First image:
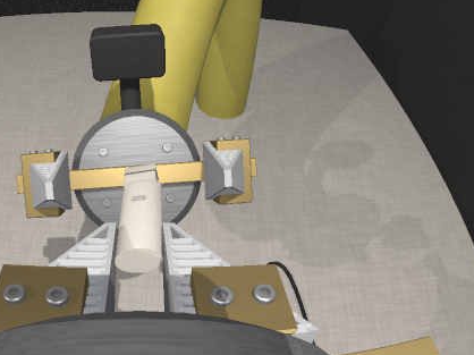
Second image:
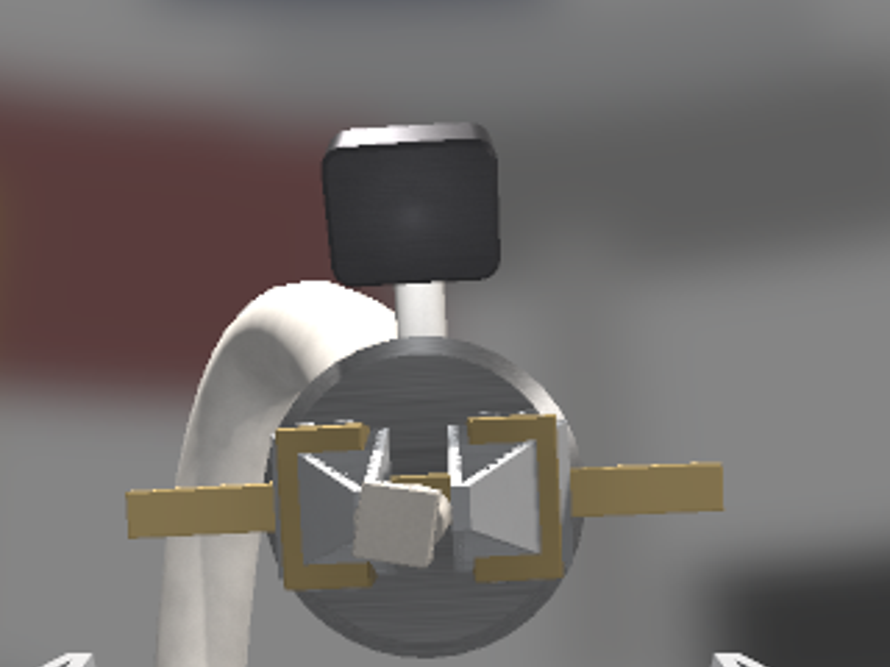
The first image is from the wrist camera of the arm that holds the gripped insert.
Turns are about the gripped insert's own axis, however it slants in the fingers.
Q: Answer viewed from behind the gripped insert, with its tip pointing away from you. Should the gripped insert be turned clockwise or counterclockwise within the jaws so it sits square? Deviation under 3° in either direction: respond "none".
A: Clockwise
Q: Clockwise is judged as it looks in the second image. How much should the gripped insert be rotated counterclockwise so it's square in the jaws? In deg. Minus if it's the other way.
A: +11
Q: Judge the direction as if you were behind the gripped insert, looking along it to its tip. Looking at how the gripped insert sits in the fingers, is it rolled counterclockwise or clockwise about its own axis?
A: Counterclockwise
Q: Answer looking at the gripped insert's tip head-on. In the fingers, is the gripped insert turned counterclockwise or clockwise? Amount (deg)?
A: 11° clockwise
